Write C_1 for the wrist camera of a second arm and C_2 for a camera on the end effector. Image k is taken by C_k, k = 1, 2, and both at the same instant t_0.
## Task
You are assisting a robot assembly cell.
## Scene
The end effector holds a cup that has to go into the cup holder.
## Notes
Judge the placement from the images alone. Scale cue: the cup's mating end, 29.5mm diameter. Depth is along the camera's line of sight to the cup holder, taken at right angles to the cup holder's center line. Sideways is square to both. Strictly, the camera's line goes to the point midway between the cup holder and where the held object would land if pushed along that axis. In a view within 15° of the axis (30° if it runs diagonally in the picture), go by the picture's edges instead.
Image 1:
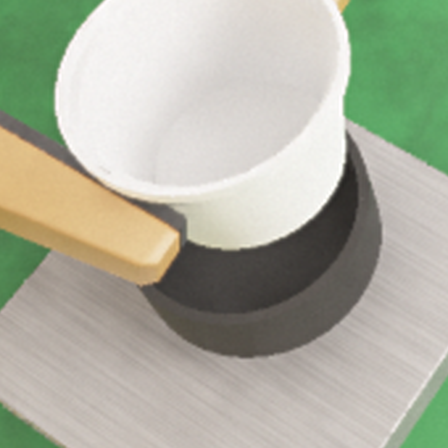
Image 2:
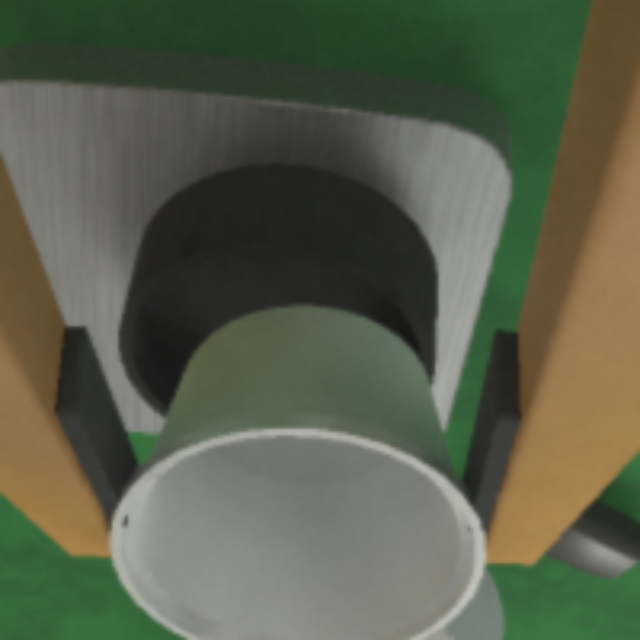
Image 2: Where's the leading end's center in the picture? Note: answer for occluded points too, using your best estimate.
[306, 400]

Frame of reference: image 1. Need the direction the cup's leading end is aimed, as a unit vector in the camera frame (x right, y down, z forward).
[0.12, 0.58, 0.81]

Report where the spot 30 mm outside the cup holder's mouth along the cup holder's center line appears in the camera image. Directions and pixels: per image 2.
[248, 565]

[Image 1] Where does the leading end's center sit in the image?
[247, 160]

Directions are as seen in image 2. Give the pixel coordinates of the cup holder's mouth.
[275, 360]

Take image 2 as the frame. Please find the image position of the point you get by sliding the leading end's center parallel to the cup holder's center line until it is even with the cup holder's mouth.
[310, 361]

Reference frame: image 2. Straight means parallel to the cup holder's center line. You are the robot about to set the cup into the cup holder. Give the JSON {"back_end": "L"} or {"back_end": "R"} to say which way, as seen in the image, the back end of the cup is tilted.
{"back_end": "R"}

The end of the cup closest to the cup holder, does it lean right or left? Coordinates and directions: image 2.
It leans left.

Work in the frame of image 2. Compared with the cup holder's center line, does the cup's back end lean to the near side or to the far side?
Near side

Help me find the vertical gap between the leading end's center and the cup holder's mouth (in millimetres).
6.3 mm

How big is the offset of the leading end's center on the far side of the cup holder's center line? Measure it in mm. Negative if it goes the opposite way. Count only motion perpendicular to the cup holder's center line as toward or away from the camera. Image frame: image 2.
-0.6

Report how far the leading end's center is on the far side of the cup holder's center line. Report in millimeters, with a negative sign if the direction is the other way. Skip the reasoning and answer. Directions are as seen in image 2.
-0.6

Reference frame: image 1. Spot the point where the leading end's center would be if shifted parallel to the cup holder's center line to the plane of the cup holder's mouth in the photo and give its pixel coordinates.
[256, 179]

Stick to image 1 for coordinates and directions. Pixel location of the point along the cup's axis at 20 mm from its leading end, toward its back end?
[209, 84]

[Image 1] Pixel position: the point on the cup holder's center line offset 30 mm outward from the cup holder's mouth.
[193, 106]

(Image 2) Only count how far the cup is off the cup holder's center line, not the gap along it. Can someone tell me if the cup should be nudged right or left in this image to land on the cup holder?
It should be nudged left.

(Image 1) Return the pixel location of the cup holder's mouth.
[242, 202]
